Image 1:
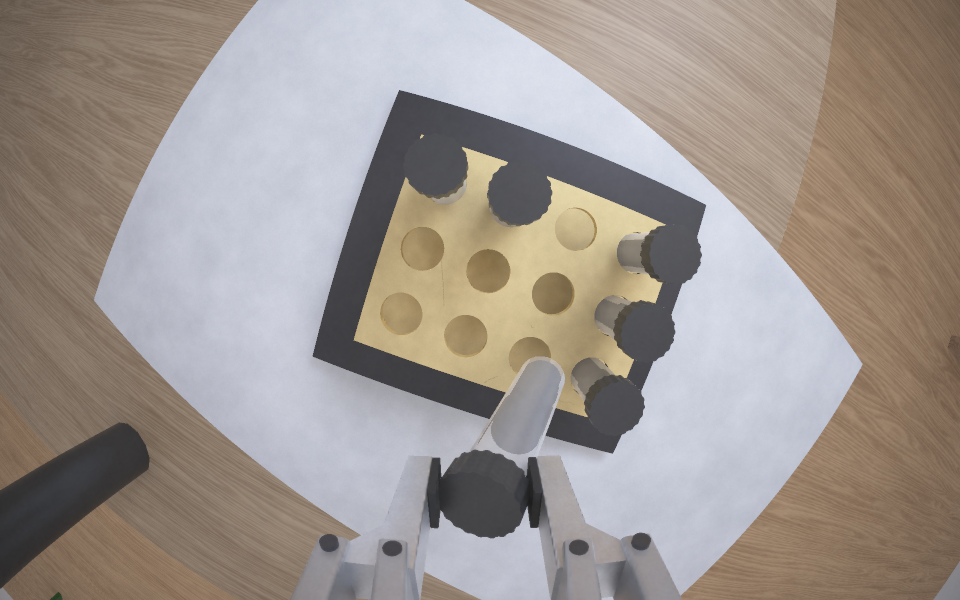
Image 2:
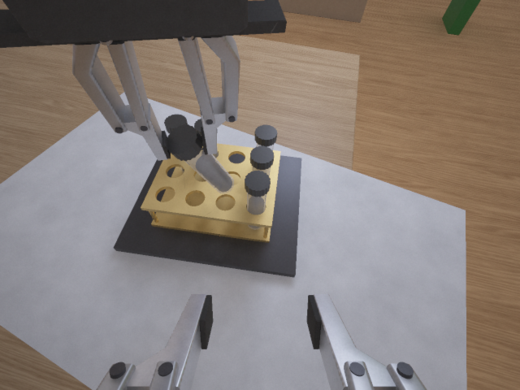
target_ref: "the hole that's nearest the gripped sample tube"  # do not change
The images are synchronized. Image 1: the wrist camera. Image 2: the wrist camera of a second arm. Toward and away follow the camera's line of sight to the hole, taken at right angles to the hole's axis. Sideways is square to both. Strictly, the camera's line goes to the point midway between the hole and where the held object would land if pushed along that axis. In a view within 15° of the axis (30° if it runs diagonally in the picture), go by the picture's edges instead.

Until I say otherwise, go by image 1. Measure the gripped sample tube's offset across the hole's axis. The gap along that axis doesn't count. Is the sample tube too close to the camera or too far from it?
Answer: Too far

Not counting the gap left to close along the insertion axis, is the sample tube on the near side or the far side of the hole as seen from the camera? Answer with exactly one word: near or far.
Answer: far

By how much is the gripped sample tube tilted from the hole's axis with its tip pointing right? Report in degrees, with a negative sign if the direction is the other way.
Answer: 22

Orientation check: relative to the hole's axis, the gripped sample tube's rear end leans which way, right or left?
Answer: left

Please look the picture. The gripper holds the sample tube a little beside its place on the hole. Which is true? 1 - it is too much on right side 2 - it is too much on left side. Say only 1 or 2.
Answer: 1

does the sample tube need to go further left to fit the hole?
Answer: yes

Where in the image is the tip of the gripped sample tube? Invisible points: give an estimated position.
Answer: [542, 376]

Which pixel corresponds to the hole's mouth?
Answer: [529, 357]

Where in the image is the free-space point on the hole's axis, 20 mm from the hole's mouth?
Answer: [534, 368]

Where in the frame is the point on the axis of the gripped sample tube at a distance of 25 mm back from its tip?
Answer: [530, 402]

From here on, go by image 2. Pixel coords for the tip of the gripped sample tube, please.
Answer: [225, 184]

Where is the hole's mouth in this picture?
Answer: [225, 202]

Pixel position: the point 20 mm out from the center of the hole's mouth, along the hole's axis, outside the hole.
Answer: [224, 192]

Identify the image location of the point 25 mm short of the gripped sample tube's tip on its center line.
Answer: [215, 174]

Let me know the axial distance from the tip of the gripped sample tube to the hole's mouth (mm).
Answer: 34

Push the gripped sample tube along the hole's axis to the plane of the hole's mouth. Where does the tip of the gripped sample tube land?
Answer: [227, 202]

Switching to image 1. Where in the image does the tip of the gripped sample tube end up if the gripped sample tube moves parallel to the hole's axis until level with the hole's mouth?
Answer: [533, 358]

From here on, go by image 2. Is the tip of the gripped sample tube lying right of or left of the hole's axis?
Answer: right

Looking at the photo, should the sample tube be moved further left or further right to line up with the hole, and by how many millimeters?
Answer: Further left, 2 mm

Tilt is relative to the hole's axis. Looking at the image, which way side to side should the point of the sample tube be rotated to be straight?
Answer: Left

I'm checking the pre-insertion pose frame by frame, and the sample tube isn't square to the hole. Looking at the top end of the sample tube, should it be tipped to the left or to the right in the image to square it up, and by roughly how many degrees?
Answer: To the right, about 19°
